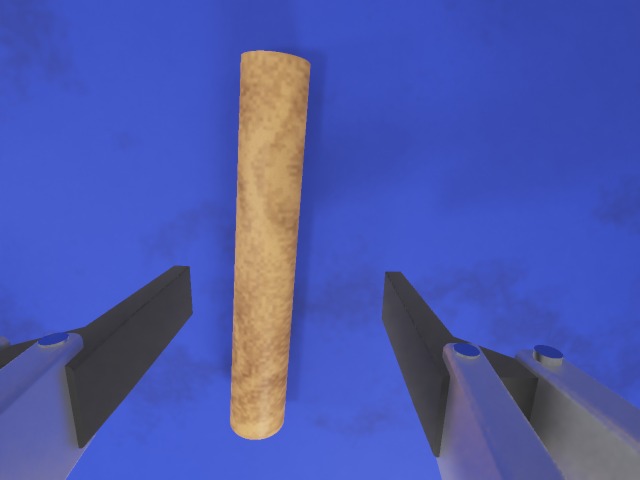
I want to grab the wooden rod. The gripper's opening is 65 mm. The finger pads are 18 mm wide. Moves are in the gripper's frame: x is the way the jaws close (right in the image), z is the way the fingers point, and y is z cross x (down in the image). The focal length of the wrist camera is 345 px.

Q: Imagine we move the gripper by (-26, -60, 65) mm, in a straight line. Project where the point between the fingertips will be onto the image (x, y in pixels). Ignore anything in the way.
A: (246, 122)

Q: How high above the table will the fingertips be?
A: 35 mm

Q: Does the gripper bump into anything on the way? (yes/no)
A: no
